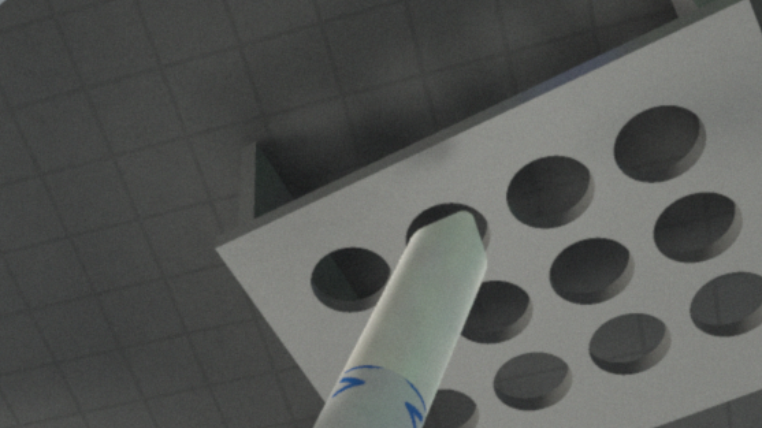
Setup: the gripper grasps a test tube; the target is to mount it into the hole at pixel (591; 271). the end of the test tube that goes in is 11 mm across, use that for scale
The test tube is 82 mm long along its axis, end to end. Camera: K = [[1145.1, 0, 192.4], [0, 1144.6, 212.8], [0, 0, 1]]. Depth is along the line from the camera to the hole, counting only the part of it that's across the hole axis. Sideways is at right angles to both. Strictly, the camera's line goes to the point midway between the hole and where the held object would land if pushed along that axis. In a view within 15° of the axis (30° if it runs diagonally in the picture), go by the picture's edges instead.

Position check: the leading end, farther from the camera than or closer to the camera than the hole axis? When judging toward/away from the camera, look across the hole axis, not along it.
Closer
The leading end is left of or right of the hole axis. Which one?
Left
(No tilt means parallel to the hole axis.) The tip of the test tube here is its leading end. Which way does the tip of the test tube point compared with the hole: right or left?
Right
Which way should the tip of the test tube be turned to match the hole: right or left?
Left
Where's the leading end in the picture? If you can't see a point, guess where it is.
[464, 219]
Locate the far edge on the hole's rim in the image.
[601, 302]
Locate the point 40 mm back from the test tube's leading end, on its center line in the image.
[381, 399]
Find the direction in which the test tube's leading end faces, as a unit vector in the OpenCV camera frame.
[0.42, -0.53, 0.74]
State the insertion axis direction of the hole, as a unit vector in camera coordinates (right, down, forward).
[0.06, -0.54, 0.84]
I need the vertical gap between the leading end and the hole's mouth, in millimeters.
12.5 mm
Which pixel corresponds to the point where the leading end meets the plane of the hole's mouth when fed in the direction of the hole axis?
[453, 174]
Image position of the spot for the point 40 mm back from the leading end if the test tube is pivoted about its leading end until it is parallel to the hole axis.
[513, 409]
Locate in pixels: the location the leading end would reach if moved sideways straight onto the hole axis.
[611, 320]
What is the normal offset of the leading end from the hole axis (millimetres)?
29.7 mm
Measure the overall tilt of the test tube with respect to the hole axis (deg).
22°
